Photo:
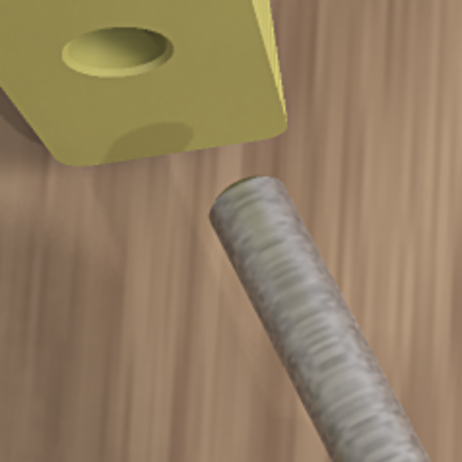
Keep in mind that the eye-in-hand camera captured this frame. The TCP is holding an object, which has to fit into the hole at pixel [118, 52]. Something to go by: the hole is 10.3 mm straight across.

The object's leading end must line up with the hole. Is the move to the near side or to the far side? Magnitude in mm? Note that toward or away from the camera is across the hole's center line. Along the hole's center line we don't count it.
near side, 6.6 mm
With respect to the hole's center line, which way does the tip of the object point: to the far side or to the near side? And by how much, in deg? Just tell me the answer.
far side, 12°
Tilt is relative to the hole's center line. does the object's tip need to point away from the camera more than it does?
no
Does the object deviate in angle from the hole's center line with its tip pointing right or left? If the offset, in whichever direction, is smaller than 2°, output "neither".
left
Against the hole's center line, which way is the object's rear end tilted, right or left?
right
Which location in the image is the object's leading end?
(243, 197)
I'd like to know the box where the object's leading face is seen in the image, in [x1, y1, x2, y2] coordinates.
[213, 175, 273, 217]
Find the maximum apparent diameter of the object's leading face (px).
66 px
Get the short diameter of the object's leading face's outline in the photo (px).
33 px
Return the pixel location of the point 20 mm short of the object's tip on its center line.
(322, 348)
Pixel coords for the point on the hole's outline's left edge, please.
(68, 57)
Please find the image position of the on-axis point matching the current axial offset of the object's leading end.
(136, 186)
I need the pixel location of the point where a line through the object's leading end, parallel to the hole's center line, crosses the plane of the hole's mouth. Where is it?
(225, 70)
